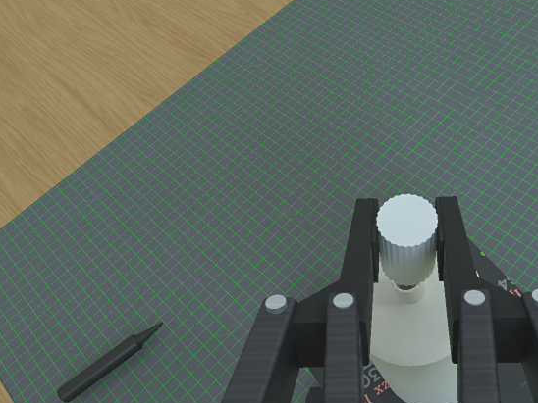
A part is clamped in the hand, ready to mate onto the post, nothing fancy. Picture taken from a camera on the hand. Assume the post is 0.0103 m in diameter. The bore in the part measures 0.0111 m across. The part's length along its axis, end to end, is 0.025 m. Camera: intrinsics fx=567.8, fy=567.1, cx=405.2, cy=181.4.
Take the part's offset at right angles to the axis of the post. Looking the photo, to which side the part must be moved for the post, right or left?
Left
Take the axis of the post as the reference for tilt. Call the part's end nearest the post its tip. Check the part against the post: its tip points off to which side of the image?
Left
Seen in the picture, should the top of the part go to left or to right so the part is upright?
left
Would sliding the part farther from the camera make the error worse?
No
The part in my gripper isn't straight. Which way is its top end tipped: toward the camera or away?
Toward the camera.
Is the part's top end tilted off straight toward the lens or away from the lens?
Toward the lens, 3 degrees.
